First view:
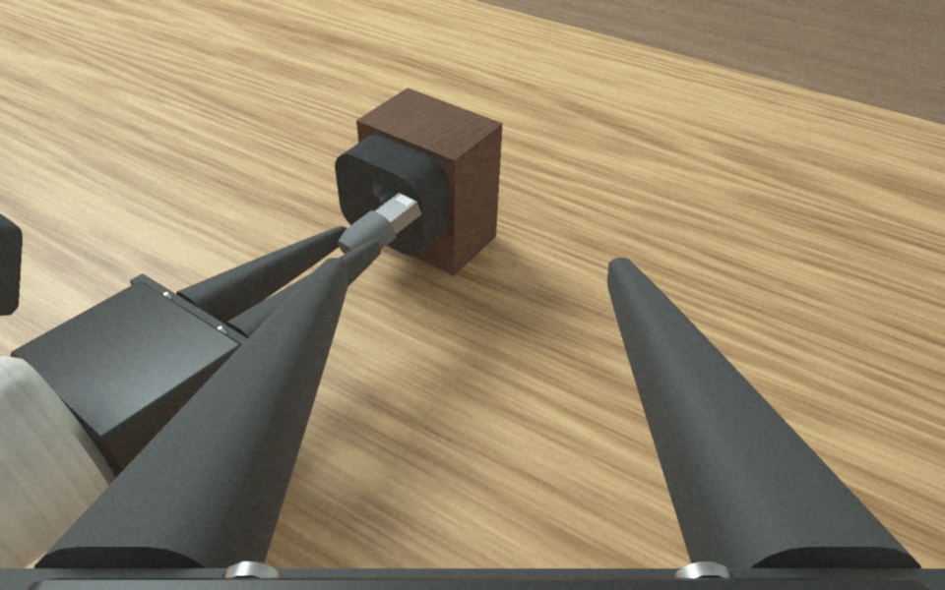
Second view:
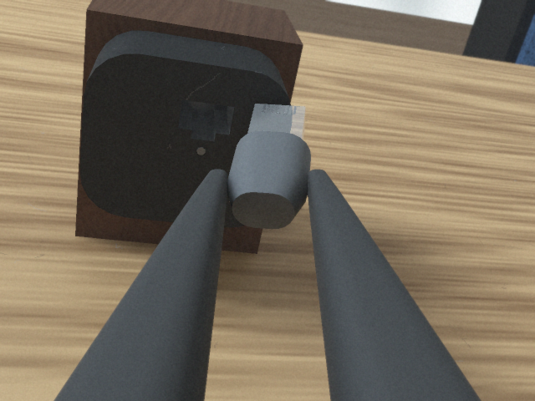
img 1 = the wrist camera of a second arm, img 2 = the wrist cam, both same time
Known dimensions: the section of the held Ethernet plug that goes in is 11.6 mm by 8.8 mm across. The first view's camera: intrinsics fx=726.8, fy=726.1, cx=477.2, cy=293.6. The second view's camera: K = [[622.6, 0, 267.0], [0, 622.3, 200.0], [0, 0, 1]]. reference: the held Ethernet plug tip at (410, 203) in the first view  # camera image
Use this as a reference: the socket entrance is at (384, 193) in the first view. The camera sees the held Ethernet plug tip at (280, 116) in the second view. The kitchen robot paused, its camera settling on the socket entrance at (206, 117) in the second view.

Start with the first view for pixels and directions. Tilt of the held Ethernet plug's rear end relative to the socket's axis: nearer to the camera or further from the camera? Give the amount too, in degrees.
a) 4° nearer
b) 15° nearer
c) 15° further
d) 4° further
c
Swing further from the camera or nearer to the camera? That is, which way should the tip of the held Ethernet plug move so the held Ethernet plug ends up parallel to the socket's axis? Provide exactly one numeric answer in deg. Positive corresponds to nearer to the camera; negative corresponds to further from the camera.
-15
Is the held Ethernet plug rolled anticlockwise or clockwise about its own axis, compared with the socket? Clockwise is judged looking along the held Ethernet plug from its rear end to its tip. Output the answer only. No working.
Anticlockwise
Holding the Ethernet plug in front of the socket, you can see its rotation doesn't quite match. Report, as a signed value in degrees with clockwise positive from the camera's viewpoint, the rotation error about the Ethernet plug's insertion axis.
-11 degrees
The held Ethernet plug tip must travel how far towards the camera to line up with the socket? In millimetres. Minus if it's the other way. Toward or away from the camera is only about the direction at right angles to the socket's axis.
-13.9
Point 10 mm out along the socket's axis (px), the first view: (368, 204)
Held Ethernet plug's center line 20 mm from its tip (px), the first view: (374, 231)
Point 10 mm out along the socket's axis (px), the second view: (207, 135)
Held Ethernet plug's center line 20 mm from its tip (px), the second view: (271, 167)
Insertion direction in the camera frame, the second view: [-0.11, -0.50, 0.86]
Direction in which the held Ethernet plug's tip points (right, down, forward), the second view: [0.11, -0.63, 0.77]
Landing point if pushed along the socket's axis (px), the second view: (278, 112)
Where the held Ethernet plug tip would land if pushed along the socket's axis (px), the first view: (414, 200)
